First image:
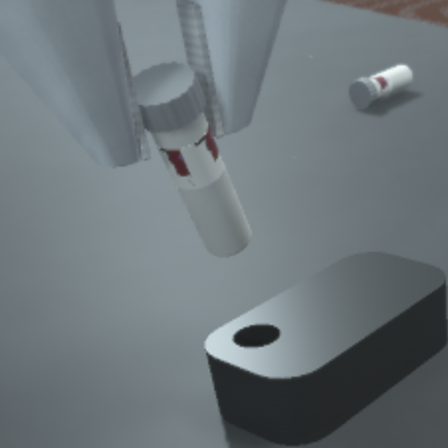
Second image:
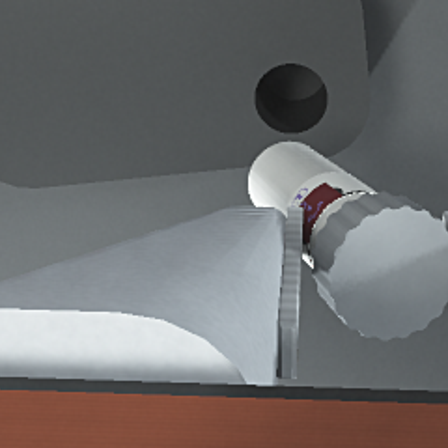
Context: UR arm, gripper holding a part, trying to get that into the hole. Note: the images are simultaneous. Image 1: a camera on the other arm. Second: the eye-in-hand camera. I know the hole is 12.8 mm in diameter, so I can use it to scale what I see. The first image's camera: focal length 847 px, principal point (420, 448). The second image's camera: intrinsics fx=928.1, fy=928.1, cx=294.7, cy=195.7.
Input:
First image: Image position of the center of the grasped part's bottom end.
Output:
(229, 241)

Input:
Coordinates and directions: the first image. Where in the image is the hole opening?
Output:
(256, 335)

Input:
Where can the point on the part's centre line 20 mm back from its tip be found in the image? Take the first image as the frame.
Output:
(200, 175)

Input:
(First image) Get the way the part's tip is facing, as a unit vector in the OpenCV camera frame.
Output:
[0.14, 0.55, 0.82]

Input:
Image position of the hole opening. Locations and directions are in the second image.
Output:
(291, 99)

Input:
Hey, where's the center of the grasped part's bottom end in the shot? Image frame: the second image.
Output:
(285, 179)

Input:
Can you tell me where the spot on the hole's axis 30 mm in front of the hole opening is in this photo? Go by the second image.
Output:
(284, 163)

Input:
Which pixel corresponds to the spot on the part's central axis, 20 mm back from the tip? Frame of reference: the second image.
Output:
(327, 215)

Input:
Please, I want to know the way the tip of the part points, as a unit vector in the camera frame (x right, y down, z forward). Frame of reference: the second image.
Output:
[-0.28, -0.25, 0.93]

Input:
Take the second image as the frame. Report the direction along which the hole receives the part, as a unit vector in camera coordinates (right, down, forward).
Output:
[0.03, -0.41, 0.91]

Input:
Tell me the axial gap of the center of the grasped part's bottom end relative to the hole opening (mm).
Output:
25.2 mm

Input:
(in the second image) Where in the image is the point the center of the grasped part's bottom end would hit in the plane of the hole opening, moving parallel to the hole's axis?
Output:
(291, 123)

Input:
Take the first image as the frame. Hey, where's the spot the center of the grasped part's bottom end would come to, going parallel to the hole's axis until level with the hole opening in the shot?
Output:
(246, 330)

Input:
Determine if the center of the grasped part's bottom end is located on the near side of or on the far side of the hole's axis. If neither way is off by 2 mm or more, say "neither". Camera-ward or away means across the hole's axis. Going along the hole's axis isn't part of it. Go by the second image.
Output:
Far side

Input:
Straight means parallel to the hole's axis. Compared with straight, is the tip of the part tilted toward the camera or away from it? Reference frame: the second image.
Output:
The tip is tilted 11° away from the camera.

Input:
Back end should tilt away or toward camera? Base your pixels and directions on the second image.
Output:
away

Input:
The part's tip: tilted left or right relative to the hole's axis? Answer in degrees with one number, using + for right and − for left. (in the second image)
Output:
-17
